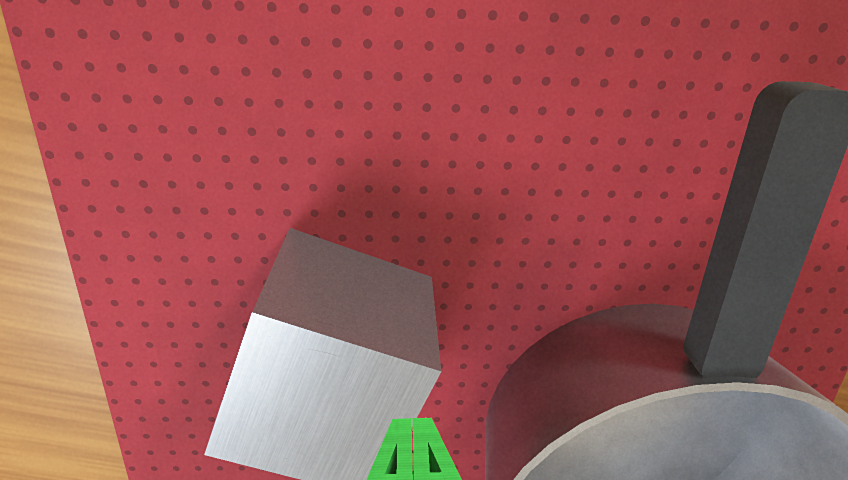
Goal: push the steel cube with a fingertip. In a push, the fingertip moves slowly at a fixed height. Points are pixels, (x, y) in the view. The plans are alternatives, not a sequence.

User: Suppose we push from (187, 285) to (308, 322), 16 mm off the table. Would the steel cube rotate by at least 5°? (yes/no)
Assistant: no

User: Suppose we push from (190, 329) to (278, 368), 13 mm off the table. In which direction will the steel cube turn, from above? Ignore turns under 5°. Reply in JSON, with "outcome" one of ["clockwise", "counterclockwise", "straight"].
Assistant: {"outcome": "counterclockwise"}

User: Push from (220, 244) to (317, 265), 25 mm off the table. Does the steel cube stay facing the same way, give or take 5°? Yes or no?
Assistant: No

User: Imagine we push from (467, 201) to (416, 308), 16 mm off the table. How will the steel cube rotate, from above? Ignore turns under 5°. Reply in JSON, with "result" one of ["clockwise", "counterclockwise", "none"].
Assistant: {"result": "clockwise"}
